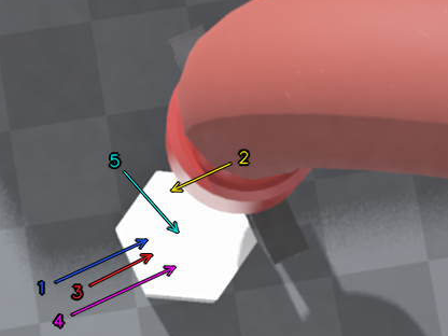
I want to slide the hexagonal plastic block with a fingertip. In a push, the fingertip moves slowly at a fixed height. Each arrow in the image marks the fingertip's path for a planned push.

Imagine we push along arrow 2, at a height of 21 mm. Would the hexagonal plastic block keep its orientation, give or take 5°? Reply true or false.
false
